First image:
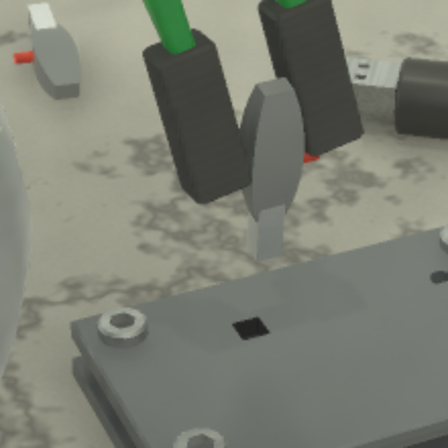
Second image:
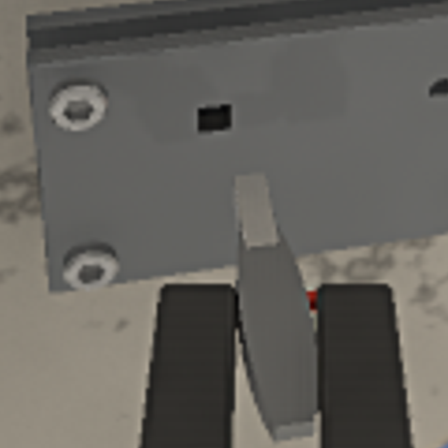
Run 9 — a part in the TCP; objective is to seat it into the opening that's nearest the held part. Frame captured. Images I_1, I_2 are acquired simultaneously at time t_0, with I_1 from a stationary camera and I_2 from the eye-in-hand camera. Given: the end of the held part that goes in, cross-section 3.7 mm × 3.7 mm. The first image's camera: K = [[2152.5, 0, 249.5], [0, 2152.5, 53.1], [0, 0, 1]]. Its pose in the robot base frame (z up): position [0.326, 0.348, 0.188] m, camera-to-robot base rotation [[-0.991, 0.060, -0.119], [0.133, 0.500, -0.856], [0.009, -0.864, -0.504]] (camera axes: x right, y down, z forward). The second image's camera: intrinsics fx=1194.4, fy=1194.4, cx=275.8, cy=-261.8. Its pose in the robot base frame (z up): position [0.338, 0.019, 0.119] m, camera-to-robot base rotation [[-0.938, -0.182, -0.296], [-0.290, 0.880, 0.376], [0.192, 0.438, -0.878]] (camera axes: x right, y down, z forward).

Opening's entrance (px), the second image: (214, 118)
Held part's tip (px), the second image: (248, 184)

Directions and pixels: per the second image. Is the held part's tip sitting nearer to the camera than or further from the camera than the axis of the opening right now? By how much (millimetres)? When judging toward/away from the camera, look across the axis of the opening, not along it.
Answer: 0.5 mm nearer

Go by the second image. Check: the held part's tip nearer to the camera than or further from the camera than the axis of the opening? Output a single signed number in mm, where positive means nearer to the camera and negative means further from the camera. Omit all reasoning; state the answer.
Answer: 0.5

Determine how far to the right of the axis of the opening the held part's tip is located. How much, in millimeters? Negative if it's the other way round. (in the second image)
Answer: 2.3

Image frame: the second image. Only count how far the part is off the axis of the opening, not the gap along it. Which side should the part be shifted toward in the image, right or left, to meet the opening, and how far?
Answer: Left, 2.3 mm
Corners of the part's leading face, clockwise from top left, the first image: (245, 244), (271, 238), (282, 255), (256, 262)
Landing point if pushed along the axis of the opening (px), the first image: (262, 320)
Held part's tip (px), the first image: (264, 250)

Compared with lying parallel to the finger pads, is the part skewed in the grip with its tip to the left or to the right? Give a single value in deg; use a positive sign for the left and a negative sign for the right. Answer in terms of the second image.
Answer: 10
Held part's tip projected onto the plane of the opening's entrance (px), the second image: (232, 111)
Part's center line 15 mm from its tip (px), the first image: (269, 163)
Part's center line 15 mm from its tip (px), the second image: (271, 307)

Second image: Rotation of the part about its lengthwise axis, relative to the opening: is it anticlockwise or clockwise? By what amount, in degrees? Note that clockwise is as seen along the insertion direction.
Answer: 0°

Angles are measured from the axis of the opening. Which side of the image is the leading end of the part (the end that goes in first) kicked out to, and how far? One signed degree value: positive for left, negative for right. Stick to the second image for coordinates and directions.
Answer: -2°

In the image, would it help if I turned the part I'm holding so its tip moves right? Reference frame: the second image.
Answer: No
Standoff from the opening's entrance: 11.7 mm
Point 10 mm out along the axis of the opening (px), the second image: (227, 181)
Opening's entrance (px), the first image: (250, 328)
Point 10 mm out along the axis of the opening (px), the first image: (251, 268)

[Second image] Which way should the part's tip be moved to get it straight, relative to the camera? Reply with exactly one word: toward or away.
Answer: away

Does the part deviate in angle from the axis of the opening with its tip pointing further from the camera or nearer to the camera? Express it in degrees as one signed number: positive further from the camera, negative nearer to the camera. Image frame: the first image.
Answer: 7

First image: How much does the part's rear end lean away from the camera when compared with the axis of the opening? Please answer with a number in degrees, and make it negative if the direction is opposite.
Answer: -7
